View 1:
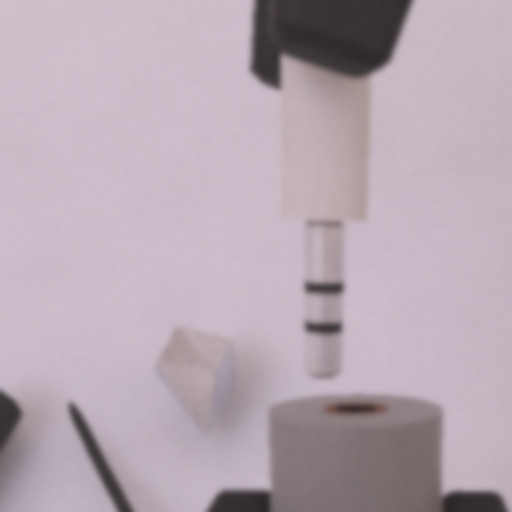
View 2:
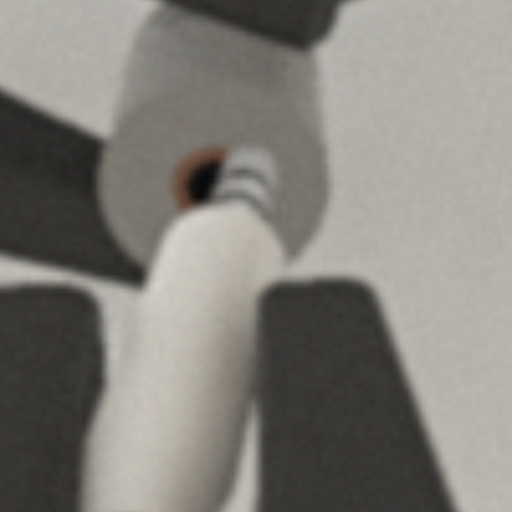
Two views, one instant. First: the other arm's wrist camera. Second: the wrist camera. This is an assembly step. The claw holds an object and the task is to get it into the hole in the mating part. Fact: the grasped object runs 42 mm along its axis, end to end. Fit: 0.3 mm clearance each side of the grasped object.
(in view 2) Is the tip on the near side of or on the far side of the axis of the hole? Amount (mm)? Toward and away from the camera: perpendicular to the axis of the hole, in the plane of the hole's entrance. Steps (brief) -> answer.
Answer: View 2: tip at (251, 168), hole at (215, 186)
View 1: tip at (322, 375), hole at (356, 408)
Let g be the gap along the axis, d the offset away from view 2's camera, and s the offset to the right in view 2
s ≈ 2.4 mm
In view 2 it looks -1.4 mm out along the axis: 0.4 g + 0.92 d - 0.03 s = -1.4
In view 1 it looks 3.1 mm out along the axis: 0.98 g + 0.03 d + 0.19 s = 3.1
Solving: g = 2.8 mm, d = -2.7 mm
=> 2.7 mm to the near side
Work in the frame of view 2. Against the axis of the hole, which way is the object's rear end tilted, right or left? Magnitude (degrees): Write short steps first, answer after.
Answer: Tip at (251, 168)
30 mm back along its center line: (178, 407)
If it were straight, that would be at (246, 401)
The difference has a component of 67.7 px left
At about 20.25 px/mm, that's 67.7 / 20.25 = 3.3 mm
Its rear end leans asin(3.3 / 30) = 6° that way, so its tip points right
=> 6° left
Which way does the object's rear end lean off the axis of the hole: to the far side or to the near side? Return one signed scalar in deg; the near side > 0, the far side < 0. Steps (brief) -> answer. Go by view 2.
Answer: If it were straight, the object would be seen about 23° from end-on
It's seen about 24° from end-on
Its rear end leans 24 - 23 = 1° to the far side, so its tip points to the near side
=> -1
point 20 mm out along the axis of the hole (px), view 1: (353, 177)
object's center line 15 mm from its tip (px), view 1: (325, 205)
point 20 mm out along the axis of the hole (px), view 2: (204, 324)
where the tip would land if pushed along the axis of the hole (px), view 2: (252, 152)
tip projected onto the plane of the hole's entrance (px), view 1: (323, 405)
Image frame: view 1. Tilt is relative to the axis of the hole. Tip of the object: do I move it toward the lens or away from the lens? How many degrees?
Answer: Toward the lens, 6°
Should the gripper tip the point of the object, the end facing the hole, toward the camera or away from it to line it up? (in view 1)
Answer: Toward the camera
